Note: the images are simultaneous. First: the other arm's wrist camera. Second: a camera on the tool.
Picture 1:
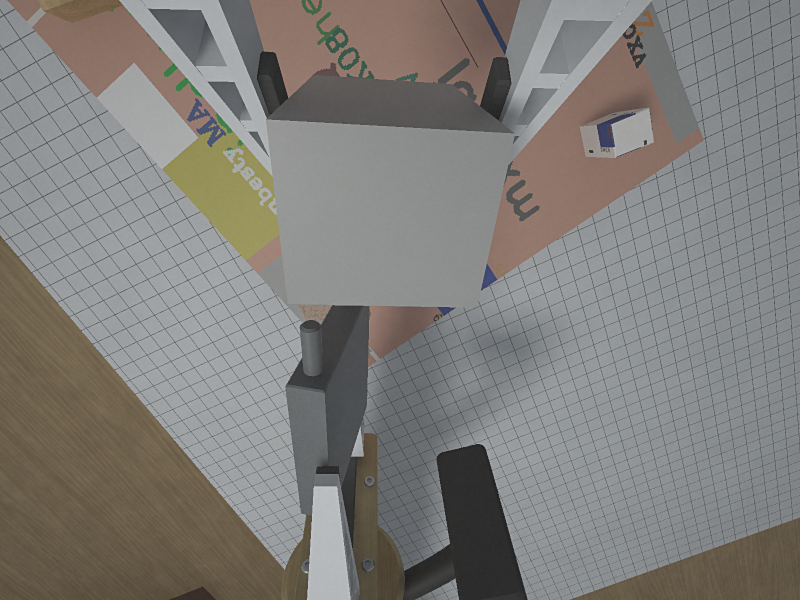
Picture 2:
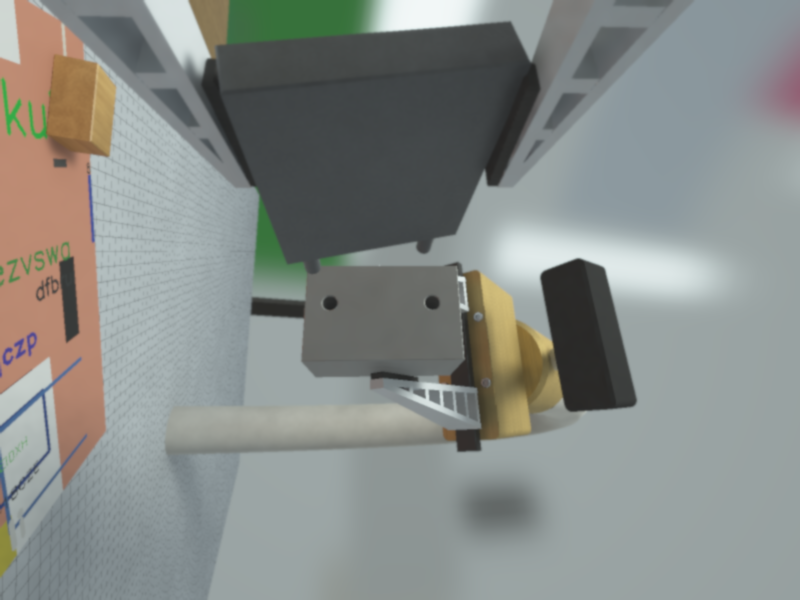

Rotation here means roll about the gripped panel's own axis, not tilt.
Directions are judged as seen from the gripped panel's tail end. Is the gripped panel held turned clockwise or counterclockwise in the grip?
Counterclockwise

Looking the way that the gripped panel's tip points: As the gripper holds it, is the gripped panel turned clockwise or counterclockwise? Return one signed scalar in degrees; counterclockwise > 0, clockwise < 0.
12

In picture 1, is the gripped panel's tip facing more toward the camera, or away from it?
Toward

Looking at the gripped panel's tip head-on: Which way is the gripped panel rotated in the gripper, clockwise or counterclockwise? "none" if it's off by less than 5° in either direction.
Clockwise

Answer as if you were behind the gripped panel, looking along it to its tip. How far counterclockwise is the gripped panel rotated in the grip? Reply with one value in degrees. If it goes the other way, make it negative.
12
